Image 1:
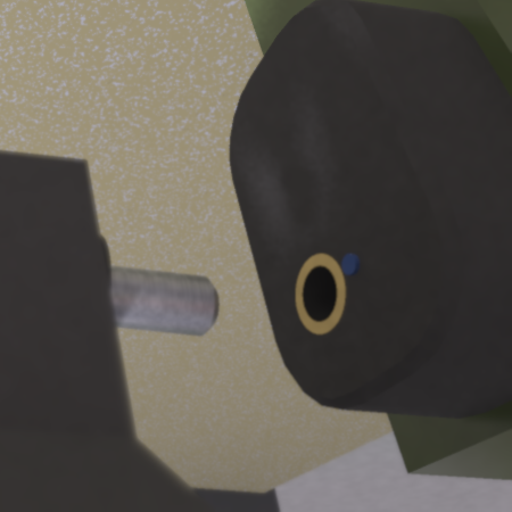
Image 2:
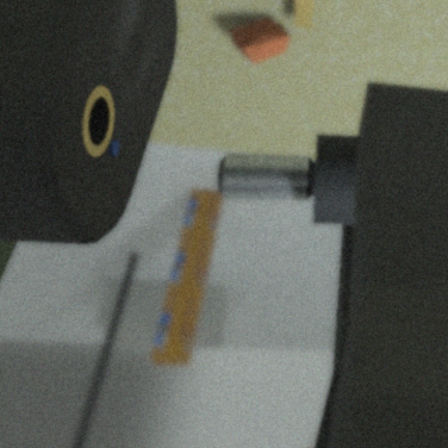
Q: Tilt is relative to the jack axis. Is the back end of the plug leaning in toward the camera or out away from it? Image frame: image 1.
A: away

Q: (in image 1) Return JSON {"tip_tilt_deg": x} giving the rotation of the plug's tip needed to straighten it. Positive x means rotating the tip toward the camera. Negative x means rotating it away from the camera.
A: {"tip_tilt_deg": -2}

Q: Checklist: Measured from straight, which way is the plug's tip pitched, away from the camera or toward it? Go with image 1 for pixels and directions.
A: The tip is pitched 2° toward the camera.

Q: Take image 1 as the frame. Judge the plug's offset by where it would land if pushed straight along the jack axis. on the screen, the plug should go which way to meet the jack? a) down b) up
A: b

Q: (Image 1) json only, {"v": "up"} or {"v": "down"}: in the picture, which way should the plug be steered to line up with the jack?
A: {"v": "up"}

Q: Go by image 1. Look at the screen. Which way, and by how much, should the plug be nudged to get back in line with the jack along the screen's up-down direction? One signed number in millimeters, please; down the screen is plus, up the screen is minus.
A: -2.2 mm

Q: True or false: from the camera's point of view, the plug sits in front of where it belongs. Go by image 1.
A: True
